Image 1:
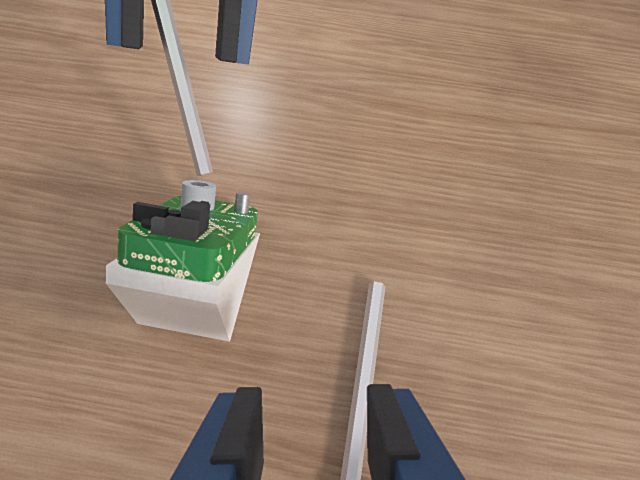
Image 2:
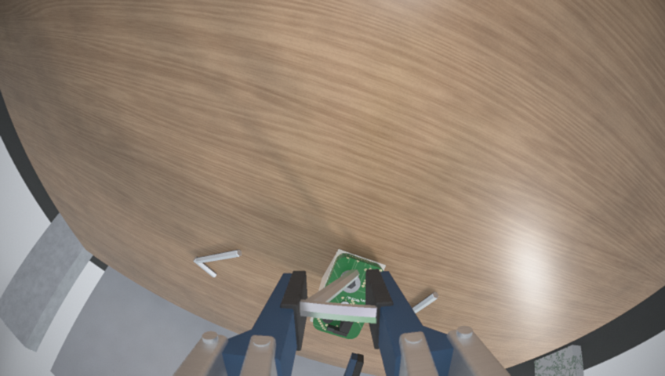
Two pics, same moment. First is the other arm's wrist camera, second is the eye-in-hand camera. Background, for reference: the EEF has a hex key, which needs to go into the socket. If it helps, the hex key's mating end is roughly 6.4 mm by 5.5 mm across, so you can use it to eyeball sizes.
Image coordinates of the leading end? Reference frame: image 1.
[205, 174]
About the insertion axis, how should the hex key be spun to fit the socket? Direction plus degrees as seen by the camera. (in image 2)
CW 22°
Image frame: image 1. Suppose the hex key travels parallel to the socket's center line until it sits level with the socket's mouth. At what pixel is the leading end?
[204, 180]
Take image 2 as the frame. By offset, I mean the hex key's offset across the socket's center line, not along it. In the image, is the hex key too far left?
No
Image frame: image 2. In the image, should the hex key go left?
Yes
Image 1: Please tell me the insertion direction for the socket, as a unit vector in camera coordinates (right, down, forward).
[-0.15, 0.94, 0.29]
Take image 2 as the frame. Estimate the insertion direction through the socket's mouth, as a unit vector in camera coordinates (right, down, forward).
[-0.03, -0.03, 1.00]
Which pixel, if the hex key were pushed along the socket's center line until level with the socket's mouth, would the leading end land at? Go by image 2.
[354, 272]
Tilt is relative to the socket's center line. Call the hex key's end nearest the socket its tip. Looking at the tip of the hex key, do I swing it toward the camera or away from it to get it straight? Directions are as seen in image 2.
Toward
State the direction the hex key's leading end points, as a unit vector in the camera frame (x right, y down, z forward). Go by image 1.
[0.20, 0.95, 0.25]
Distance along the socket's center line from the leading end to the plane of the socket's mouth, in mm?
2.5 mm
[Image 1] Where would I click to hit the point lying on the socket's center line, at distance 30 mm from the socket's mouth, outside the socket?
[206, 102]
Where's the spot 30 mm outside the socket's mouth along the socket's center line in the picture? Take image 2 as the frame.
[354, 303]
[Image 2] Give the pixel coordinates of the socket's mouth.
[350, 283]
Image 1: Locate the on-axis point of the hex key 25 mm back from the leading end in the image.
[188, 108]
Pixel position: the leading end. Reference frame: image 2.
[354, 273]
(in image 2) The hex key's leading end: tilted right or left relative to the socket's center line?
Right
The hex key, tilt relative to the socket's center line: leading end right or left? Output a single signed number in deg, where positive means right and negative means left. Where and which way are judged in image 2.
16
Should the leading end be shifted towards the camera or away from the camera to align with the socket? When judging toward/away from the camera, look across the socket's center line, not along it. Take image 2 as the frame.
Away
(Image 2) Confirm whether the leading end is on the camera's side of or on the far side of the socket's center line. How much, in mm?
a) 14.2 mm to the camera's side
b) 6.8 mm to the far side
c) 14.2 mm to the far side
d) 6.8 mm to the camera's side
d
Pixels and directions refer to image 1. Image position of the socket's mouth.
[199, 184]
